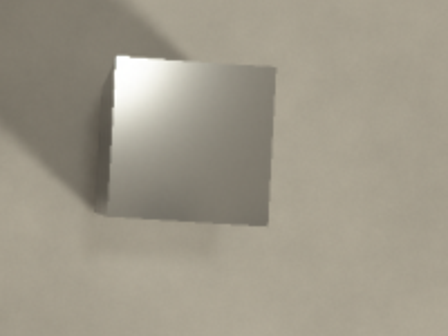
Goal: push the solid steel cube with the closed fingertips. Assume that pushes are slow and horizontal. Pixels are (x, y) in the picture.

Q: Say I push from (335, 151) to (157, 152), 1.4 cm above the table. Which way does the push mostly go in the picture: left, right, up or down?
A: left

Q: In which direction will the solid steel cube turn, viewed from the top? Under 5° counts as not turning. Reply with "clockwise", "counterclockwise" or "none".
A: none
